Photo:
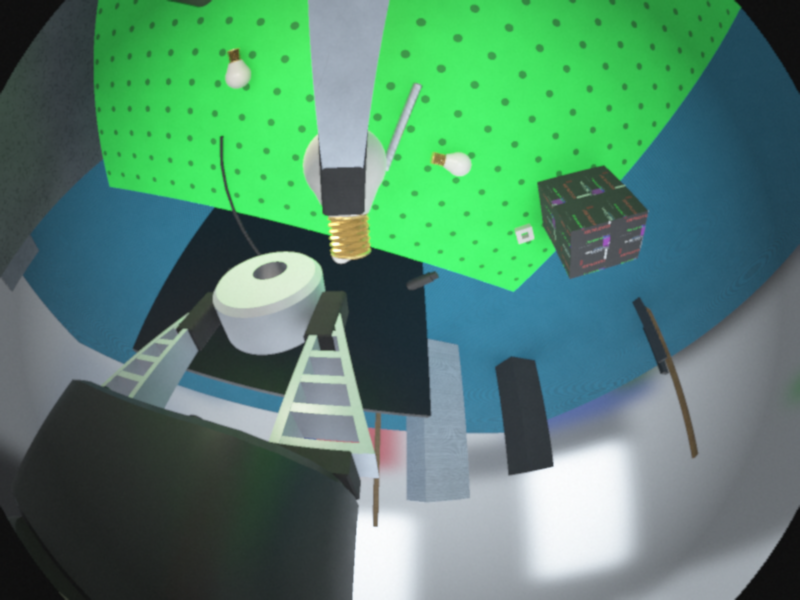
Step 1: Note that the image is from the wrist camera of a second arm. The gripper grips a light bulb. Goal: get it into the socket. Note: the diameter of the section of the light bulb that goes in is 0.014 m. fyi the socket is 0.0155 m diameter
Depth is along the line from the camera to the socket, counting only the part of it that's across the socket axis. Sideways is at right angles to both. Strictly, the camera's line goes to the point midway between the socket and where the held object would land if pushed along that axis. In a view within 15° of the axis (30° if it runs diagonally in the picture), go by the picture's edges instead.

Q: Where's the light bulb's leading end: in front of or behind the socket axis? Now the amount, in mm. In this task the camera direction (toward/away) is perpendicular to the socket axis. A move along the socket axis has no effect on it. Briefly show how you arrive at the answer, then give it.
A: Leading end at [351, 253], socket at [269, 270]
Gap along the axis ≈ 10.9 mm
Pushed straight in, it lands at [353, 280]
Its miss has a component of 26.7 px toward the viewer
Scale that way ≈ 1.24 px/mm
Offset = 26.7 / 1.24 = 21.5 mm
Answer: 21.5 mm in front

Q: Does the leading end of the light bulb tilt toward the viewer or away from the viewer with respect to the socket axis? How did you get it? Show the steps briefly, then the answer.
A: If it were straight, the light bulb would be seen about 64° from end-on
It's seen about 73° from end-on
Its tail end leans 73 - 64 = 9° away from the viewer, so its leading end points toward the viewer
Answer: toward
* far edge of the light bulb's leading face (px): [347, 248]
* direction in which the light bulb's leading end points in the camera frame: [0.02, 0.89, 0.46]
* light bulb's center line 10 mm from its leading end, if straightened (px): [348, 226]
